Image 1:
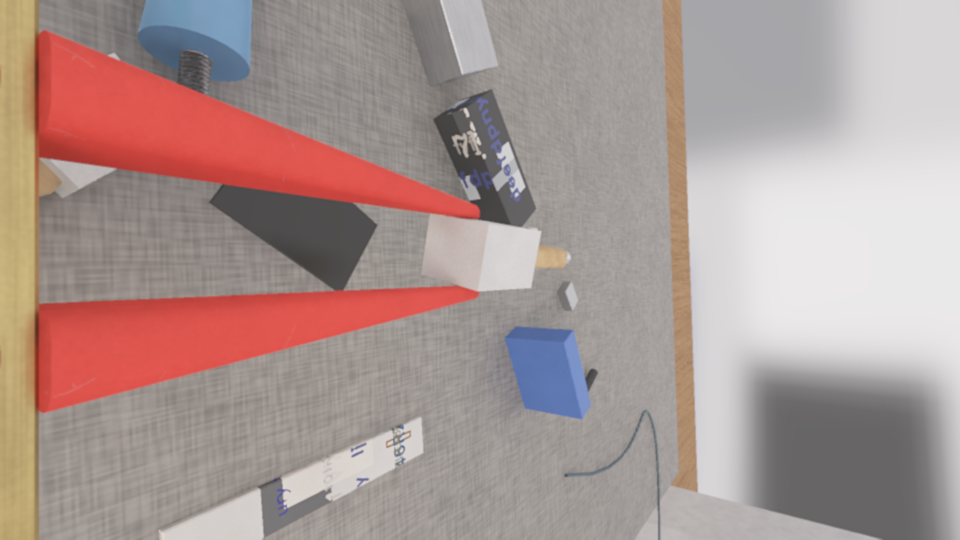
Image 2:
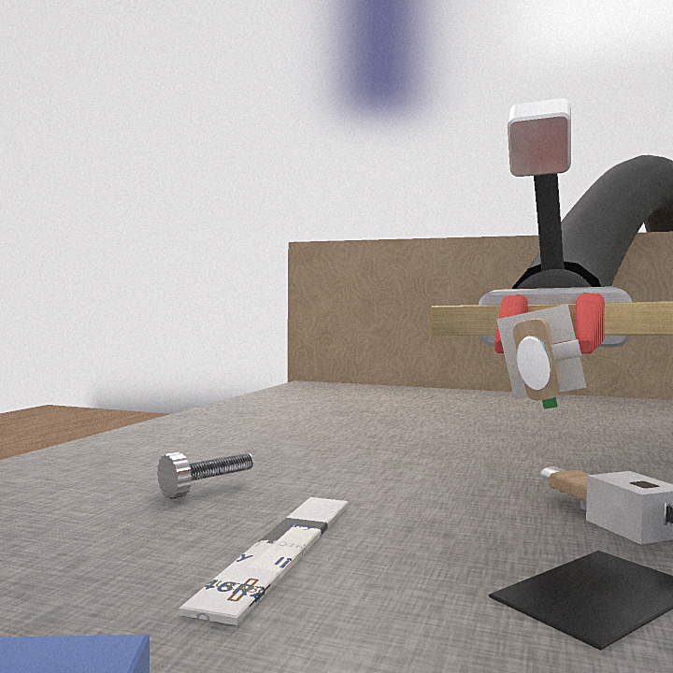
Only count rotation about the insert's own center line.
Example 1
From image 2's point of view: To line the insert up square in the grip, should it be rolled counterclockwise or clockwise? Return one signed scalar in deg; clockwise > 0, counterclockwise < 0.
12
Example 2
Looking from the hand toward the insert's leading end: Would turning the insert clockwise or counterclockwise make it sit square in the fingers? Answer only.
counterclockwise
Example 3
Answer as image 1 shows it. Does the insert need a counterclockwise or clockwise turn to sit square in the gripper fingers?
counterclockwise
